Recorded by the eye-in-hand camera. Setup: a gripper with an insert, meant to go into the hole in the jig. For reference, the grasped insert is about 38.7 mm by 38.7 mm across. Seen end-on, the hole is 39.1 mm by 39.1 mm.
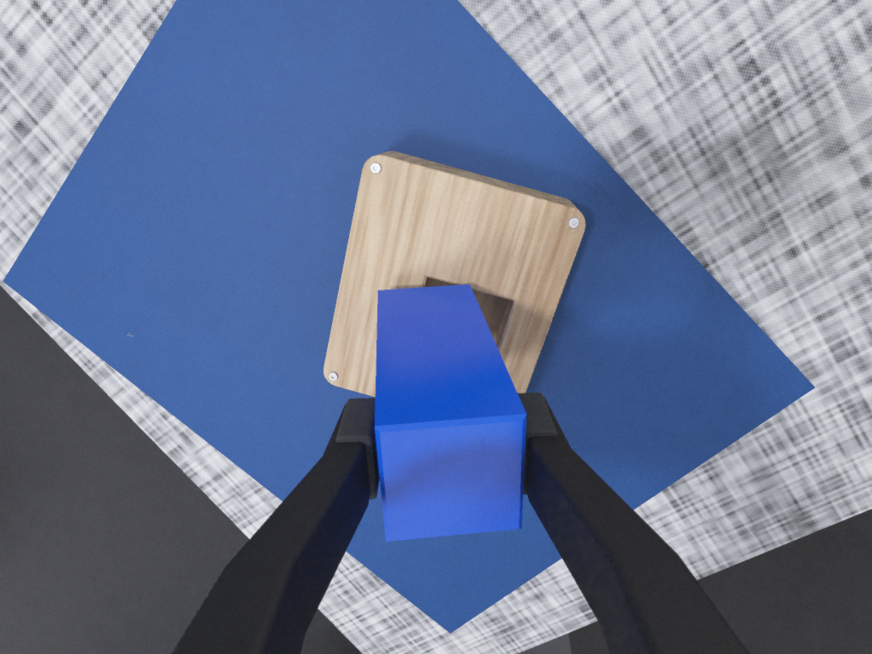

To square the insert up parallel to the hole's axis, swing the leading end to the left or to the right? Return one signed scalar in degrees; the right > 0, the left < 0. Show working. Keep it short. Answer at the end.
Leading end at (425, 328)
50 mm back along its center line: (436, 386)
If it were straight, that would be at (408, 379)
The difference has a component of 28.1 px to the right
At about 2.85 px/mm, that's 28.1 / 2.85 = 9.9 mm
Its tail end leans asin(9.9 / 50) = 11° that way, so its leading end points to the left
So: 11
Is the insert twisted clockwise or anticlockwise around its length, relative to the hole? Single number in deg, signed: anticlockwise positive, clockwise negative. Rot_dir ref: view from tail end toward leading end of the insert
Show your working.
Across its leading end, its midline runs from (384, 330) to (467, 325)
Matched to the hole, that would run from (384, 320) to (465, 335)
So it's rolled about 16° anticlockwise
So: 16
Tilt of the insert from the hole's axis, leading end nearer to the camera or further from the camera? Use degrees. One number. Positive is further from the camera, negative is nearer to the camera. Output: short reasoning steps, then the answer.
Leading end at (425, 328)
50 mm back along its center line: (436, 386)
If it were straight, that would be at (408, 379)
The difference has a component of 0.9 px further from the camera
At about 2.53 px/mm, that's 0.9 / 2.53 = 0.4 mm
Its tail end leans asin(0.4 / 50) = 0° that way
So: 0
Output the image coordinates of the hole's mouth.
(458, 329)
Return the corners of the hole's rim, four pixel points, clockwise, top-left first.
(426, 277), (514, 301), (488, 379), (406, 356)
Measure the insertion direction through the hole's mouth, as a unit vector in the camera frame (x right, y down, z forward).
[0.10, -0.36, 0.93]
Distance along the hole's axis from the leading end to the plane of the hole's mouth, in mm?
5.8 mm
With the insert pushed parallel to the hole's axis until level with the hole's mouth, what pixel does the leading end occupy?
(427, 323)
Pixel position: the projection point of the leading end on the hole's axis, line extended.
(457, 334)
